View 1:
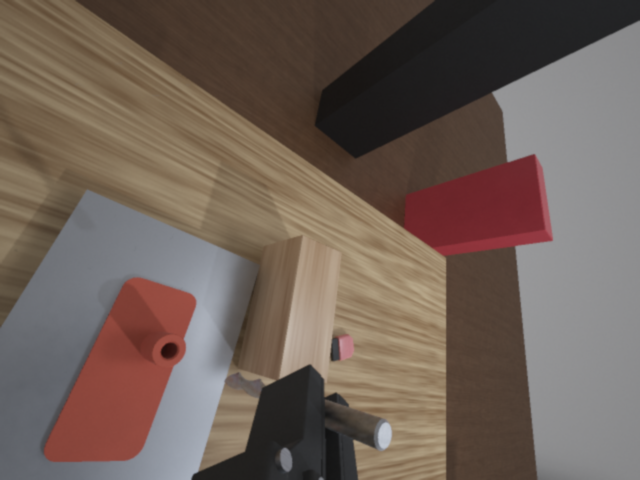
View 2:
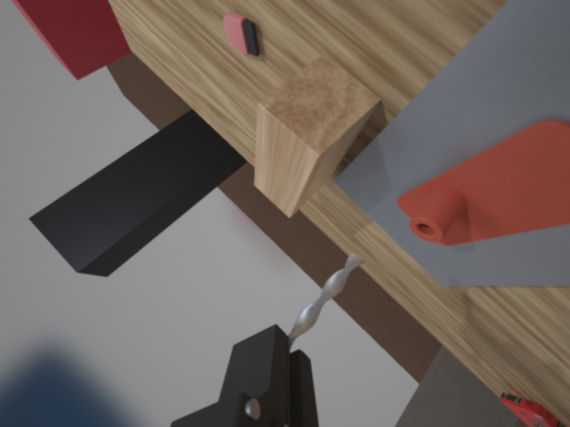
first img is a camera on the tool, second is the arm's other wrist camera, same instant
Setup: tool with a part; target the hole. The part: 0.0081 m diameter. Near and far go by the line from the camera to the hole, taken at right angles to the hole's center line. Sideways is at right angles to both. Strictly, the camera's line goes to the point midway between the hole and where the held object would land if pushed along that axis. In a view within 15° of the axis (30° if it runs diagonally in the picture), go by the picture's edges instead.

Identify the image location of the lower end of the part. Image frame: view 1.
(231, 378)
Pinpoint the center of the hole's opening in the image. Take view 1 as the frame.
(169, 350)
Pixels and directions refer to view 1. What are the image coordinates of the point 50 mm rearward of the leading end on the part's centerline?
(286, 398)
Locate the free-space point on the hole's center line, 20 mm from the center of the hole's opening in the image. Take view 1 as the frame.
(180, 354)
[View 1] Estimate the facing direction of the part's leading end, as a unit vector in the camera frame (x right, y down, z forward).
[-0.67, 0.17, 0.72]
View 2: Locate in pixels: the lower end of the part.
(357, 257)
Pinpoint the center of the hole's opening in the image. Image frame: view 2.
(425, 230)
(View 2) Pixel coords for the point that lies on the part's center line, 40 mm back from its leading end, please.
(305, 320)
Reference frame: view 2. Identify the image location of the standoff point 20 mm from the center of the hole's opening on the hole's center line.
(406, 255)
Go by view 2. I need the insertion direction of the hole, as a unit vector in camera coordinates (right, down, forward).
[0.68, -0.66, 0.32]
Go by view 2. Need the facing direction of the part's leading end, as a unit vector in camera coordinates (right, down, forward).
[0.68, -0.66, 0.32]
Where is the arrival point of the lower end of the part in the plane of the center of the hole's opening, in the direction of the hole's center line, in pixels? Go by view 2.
(403, 201)
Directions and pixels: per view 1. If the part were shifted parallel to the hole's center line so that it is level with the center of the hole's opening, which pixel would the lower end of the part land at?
(200, 366)
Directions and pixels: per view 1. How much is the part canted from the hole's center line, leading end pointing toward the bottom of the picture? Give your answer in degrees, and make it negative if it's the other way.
0
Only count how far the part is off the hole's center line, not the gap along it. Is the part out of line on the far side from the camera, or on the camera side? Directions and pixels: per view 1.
On the far side from the camera, 22 mm.
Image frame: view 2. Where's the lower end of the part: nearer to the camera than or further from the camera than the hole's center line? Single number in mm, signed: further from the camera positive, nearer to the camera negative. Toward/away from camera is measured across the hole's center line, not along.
-13
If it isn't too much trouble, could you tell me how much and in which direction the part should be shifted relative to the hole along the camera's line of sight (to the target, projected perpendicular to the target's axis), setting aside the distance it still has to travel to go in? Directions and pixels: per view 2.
13 mm away from the camera
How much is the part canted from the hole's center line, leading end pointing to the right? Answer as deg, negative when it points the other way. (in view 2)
0
